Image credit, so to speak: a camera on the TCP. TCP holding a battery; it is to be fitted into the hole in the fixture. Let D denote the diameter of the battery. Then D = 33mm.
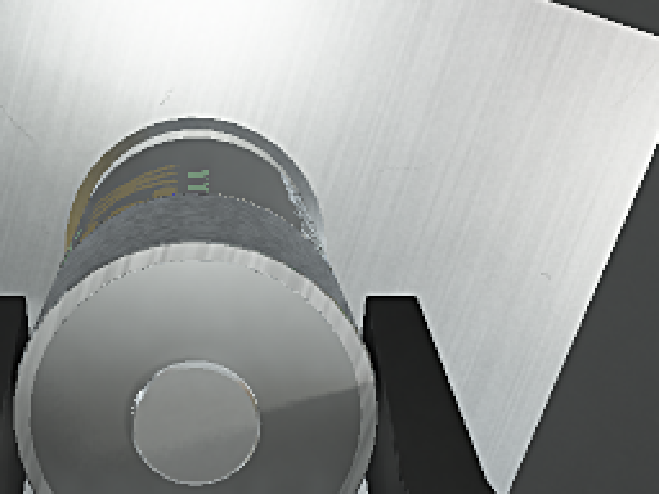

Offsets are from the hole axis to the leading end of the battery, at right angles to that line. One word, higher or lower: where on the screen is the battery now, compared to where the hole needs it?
higher

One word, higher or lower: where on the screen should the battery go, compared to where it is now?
lower

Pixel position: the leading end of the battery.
(195, 257)

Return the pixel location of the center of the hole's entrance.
(195, 248)

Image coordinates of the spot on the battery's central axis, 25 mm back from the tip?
(195, 308)

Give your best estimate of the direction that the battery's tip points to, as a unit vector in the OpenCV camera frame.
[0.00, -0.31, 0.95]

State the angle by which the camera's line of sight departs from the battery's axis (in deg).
14

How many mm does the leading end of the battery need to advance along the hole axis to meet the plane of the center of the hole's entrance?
Unclear from nearly end-on: roughly 5 to 24 mm. A side view would help.

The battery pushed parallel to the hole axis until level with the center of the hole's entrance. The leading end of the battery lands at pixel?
(195, 232)

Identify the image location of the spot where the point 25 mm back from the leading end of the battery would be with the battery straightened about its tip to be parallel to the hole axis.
(195, 308)
